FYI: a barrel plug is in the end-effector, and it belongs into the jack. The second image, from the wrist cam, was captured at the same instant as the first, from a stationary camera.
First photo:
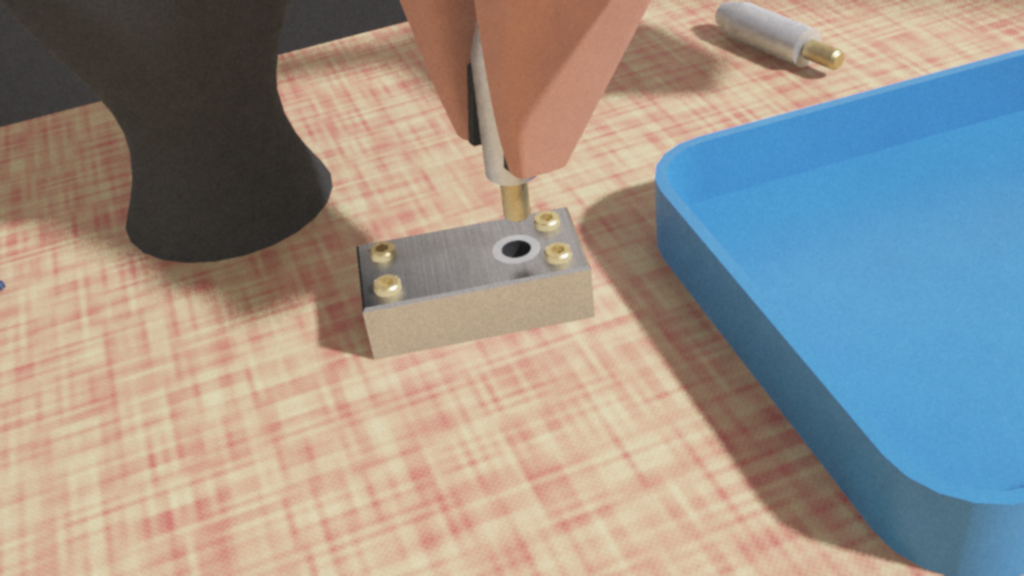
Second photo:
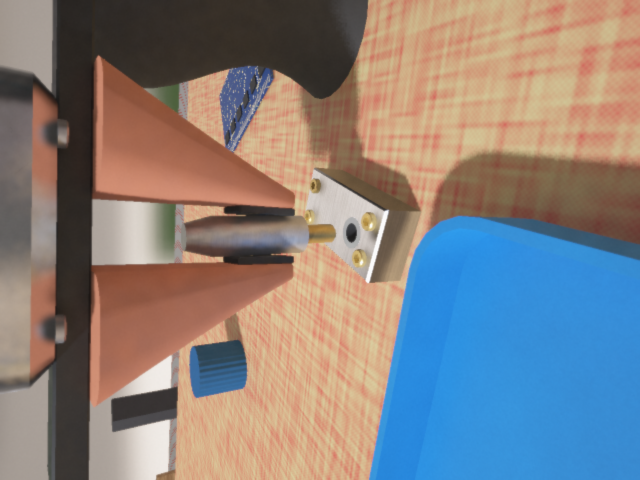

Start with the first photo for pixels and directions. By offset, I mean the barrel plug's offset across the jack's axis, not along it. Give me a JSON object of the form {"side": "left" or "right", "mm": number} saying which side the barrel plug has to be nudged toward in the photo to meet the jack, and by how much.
{"side": "left", "mm": 1}
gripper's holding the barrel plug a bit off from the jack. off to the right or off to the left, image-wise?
to the right
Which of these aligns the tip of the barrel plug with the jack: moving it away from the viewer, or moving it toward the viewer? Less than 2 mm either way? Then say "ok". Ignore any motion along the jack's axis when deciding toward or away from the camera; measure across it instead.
ok
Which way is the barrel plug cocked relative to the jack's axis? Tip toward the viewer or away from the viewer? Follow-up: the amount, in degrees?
1° away
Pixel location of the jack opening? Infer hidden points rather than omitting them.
[516, 249]
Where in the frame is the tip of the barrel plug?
[517, 216]
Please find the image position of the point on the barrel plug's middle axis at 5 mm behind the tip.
[515, 196]
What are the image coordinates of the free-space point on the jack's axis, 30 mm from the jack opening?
[499, 120]
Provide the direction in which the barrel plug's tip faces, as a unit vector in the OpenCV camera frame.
[0.09, 0.77, 0.63]
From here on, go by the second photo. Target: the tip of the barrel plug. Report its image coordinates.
[332, 233]
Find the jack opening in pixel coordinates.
[351, 232]
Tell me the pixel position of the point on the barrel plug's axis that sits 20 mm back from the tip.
[270, 234]
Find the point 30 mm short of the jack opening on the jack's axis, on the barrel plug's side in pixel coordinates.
[260, 232]
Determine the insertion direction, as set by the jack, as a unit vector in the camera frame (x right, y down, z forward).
[0.87, -0.01, 0.49]
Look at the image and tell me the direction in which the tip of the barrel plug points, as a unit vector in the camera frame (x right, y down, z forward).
[0.87, -0.03, 0.50]
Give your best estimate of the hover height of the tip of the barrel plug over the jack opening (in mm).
8
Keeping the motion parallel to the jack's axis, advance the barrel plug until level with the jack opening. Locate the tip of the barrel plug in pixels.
[353, 233]
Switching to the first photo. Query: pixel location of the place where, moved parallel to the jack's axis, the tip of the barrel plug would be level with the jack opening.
[521, 247]
